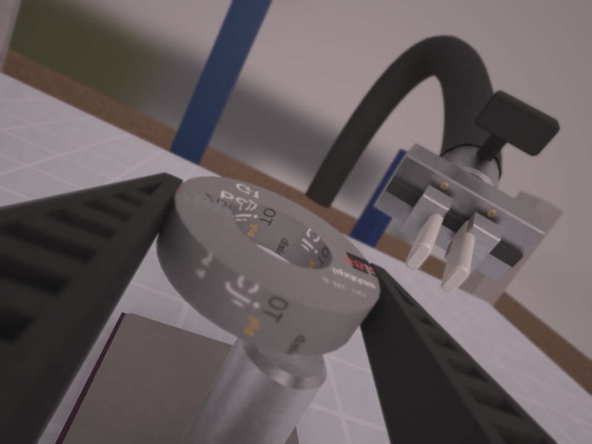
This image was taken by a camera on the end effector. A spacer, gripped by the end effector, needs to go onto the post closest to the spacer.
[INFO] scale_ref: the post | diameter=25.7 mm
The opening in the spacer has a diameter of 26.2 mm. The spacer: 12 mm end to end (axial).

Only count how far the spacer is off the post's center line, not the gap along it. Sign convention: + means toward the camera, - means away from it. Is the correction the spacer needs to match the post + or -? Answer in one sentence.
The correction is -.
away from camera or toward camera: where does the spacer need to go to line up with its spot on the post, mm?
away from camera, 4.5 mm
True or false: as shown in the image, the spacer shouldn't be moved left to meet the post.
True
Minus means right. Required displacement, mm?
-14.9 mm
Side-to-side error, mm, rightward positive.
-14.9 mm
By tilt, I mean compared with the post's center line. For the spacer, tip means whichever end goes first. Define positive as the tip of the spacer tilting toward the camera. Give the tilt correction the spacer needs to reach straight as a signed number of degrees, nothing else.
5
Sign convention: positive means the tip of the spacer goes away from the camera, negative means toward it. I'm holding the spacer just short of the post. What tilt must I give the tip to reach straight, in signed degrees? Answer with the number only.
-5
